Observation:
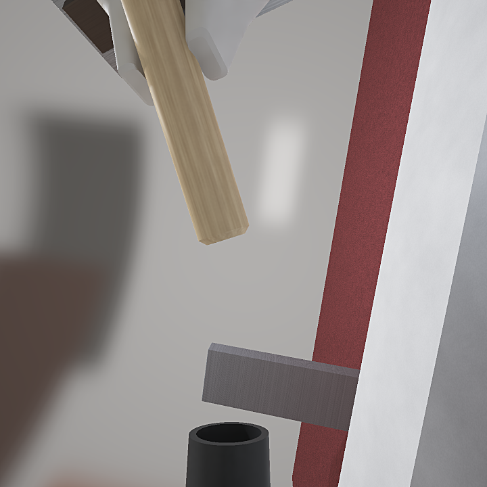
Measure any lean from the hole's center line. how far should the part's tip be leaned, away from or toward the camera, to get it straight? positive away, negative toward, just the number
-23°

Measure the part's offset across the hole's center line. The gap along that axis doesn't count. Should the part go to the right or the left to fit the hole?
It should go to the right.

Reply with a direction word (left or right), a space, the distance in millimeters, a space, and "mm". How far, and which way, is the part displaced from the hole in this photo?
left 1.9 mm

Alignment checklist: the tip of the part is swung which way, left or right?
right

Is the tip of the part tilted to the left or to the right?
The tip is tilted to the right.

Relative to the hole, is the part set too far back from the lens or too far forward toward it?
Too far forward toward the lens, 7.7 mm.
